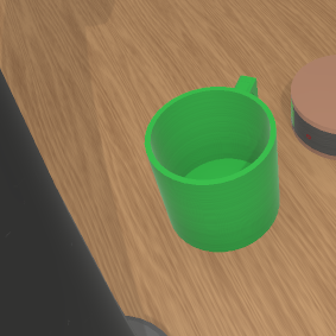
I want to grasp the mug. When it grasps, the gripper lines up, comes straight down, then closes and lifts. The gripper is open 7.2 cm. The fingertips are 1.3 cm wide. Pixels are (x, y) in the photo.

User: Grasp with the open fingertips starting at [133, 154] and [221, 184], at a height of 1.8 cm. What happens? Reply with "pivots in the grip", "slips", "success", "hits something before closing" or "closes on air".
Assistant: success
